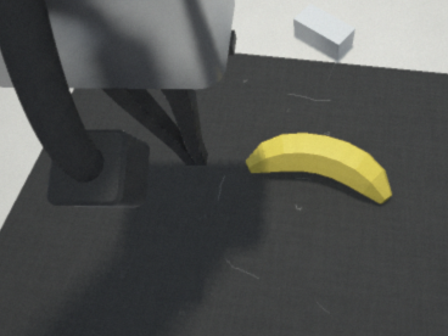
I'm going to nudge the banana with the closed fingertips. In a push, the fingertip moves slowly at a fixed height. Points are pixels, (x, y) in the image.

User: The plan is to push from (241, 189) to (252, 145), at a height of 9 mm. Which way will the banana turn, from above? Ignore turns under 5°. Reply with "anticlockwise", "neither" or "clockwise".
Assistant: clockwise
